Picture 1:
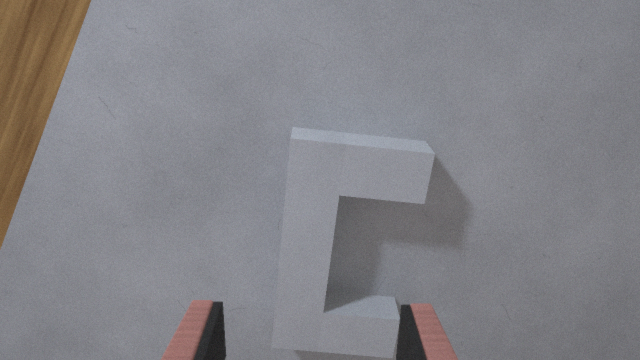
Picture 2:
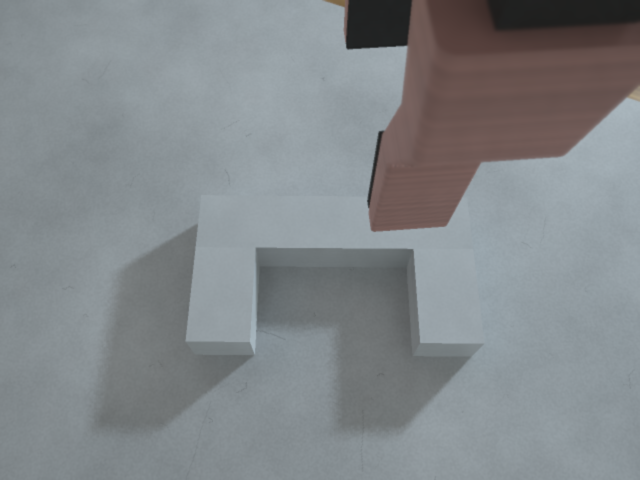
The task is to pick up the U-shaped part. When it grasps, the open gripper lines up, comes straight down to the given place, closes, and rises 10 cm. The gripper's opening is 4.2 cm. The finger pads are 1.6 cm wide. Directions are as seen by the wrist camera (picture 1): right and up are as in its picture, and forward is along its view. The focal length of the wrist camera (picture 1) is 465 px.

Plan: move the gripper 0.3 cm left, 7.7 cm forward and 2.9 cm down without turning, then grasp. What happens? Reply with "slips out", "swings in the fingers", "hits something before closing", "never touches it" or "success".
hits something before closing

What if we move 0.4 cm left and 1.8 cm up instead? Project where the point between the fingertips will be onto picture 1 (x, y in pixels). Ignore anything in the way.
(294, 257)

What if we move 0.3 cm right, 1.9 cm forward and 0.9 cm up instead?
(324, 276)

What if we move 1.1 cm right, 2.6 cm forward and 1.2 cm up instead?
(348, 260)

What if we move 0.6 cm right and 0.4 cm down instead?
(335, 347)

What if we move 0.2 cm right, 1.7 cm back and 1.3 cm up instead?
(318, 291)

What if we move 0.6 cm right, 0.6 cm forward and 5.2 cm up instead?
(337, 117)
